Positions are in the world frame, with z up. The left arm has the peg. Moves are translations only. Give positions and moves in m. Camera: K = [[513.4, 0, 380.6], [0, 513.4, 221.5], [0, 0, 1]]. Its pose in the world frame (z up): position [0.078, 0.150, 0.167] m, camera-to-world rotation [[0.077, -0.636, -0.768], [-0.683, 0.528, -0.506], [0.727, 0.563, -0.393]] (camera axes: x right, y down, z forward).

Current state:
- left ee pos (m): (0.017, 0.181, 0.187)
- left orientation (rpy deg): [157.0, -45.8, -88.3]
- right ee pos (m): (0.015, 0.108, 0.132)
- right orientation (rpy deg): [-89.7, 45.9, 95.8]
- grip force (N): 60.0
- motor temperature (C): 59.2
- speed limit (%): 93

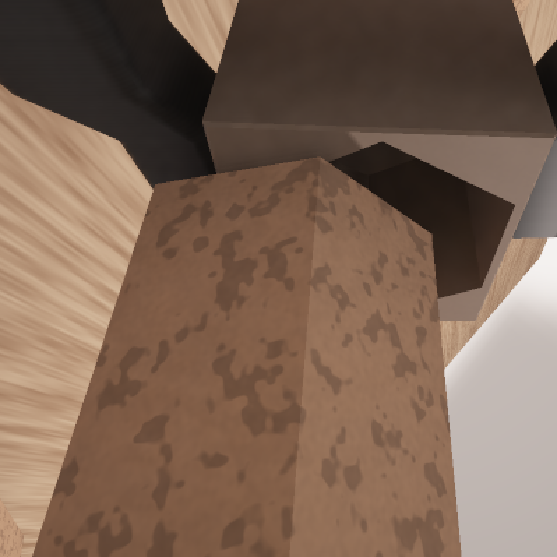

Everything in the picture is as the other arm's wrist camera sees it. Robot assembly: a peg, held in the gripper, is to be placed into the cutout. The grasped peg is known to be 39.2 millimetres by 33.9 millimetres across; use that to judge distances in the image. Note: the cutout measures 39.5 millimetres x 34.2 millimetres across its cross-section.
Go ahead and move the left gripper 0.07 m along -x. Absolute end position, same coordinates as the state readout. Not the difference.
(-0.053, 0.181, 0.187)
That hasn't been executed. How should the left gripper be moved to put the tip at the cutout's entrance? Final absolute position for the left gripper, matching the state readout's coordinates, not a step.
(0.018, 0.173, 0.195)
